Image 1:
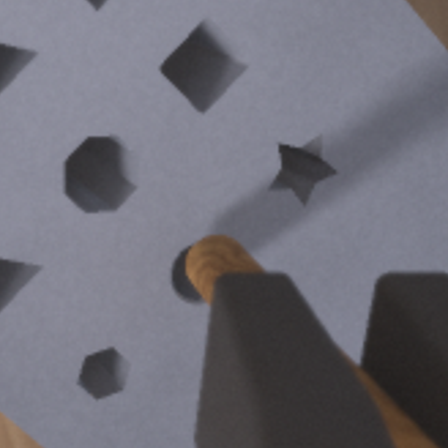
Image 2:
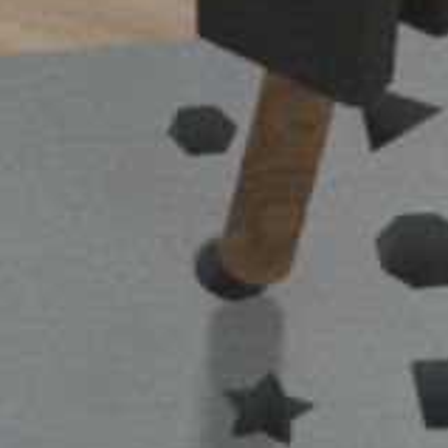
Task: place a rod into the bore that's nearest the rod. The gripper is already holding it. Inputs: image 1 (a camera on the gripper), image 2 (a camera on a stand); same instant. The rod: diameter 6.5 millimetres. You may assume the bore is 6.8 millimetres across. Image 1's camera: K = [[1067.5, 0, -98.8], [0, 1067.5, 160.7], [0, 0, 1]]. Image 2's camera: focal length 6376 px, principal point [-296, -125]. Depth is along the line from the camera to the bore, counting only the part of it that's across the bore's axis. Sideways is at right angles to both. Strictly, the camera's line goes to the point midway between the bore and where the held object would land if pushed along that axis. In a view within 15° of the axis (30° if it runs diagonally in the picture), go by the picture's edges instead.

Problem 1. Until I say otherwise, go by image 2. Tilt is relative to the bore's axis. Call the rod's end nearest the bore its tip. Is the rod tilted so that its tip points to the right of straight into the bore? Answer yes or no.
no
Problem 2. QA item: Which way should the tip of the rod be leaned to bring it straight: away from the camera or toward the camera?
The tip should be leaned 9° away from the camera.
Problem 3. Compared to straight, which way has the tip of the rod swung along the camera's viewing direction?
Toward the camera
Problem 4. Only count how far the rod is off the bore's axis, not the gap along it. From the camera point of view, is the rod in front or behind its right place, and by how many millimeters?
In front, 1.1 mm
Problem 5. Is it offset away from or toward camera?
Toward
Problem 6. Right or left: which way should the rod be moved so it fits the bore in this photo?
left
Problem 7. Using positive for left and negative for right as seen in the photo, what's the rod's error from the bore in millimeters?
-1.8 mm
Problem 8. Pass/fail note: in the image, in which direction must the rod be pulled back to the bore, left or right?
Left
